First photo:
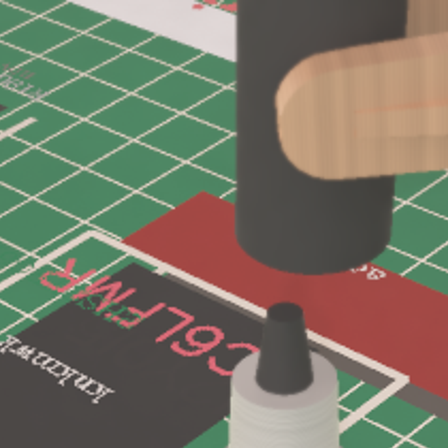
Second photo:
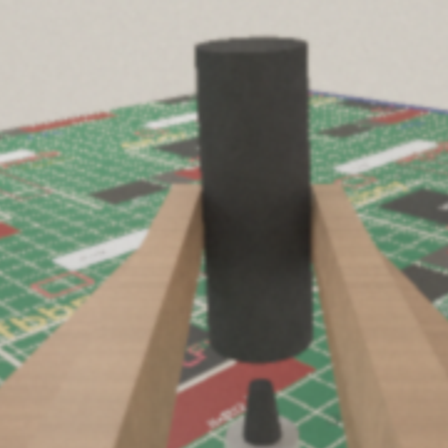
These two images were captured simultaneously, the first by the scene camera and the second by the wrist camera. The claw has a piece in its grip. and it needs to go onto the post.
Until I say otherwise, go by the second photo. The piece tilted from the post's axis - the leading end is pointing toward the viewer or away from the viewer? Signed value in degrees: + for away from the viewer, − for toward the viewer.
+1
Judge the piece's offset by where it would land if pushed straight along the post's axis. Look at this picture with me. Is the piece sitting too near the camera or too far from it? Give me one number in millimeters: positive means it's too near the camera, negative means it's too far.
+3.3 mm
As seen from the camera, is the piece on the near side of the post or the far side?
near
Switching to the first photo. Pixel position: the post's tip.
(285, 312)
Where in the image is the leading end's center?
(312, 233)
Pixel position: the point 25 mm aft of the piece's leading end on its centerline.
(320, 45)
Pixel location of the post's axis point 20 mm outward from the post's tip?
(286, 174)
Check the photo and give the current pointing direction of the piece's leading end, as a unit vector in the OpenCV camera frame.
[0.06, 0.75, 0.66]
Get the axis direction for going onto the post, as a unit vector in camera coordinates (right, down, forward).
[0.07, 0.76, 0.65]
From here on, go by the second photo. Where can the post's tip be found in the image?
(260, 384)
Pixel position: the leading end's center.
(261, 337)
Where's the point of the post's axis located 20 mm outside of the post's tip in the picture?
(257, 283)
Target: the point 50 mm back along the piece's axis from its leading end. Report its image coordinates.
(251, 62)
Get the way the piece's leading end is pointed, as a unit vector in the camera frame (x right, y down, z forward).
[0.03, 0.98, 0.20]
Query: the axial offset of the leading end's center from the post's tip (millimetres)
11.2 mm
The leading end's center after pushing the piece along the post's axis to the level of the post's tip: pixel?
(262, 394)
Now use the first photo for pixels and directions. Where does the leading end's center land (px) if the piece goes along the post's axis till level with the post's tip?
(311, 309)
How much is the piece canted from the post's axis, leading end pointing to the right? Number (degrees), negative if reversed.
-1
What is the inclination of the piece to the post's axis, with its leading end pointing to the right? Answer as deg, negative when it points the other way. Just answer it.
-1
